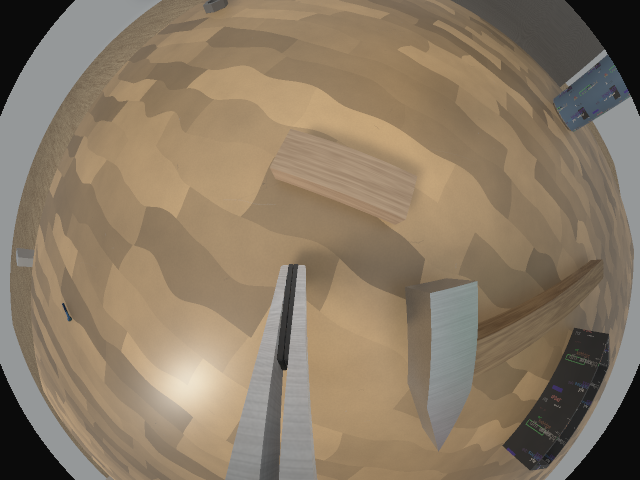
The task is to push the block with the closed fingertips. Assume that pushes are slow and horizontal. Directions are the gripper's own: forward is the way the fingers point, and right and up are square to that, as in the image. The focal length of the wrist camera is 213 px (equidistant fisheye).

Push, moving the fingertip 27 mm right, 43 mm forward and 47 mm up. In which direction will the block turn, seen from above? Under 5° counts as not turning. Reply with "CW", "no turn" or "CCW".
CW
